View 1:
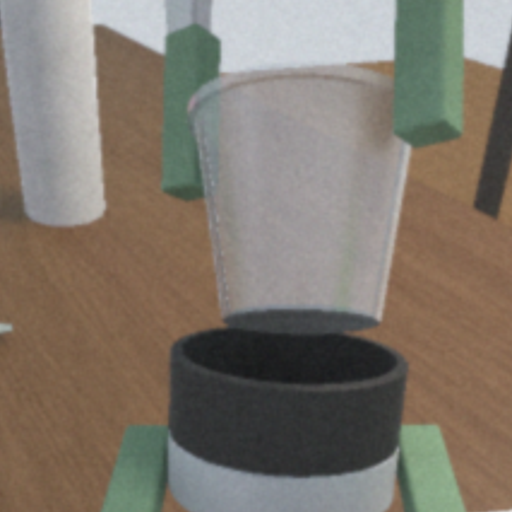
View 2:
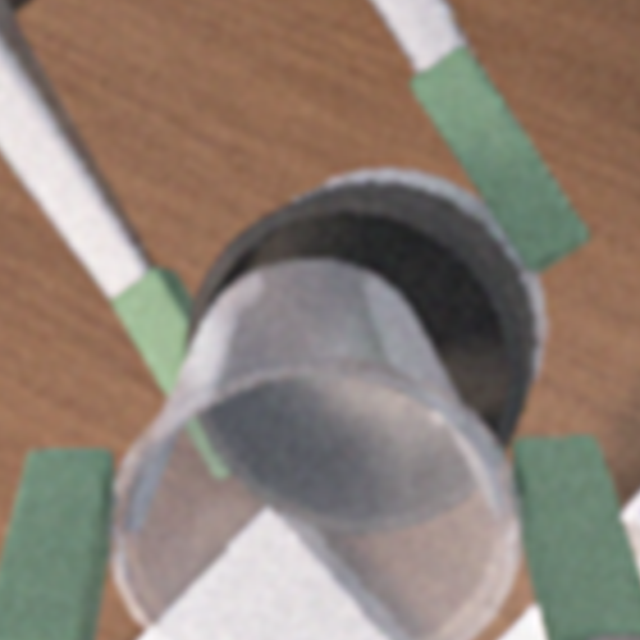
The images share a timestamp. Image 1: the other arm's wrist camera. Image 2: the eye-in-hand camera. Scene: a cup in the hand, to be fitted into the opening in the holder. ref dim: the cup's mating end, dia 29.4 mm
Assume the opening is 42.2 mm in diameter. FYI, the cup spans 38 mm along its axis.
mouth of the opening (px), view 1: (289, 352)
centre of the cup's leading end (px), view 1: (300, 322)
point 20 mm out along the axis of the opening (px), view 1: (296, 247)
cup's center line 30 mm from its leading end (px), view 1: (303, 163)
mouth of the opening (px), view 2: (350, 370)
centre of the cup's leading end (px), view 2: (310, 363)
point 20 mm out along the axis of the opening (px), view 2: (314, 410)
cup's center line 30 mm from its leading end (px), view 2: (314, 499)
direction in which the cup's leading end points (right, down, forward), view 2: [-0.02, -0.53, 0.85]
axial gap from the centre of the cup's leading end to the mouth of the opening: 6.8 mm
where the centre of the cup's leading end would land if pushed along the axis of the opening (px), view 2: (322, 351)
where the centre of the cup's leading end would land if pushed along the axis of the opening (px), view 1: (298, 358)

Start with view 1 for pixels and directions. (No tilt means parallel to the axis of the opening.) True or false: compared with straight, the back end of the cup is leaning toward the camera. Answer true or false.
false

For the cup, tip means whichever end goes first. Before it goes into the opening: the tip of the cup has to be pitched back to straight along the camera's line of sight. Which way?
Away from the lens

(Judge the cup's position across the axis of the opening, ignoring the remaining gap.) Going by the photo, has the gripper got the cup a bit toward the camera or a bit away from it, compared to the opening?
A bit toward the camera, 4.1 mm.

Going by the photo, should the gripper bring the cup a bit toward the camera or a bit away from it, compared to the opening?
A bit away from the camera, 4.1 mm.

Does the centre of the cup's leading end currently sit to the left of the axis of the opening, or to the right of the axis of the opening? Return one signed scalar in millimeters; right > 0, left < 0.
1.8

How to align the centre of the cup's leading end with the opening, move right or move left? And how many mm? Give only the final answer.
left, 1.8 mm

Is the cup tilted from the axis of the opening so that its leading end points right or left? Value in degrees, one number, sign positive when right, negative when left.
3

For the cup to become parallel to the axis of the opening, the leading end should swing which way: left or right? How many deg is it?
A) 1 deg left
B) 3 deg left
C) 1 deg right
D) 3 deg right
B
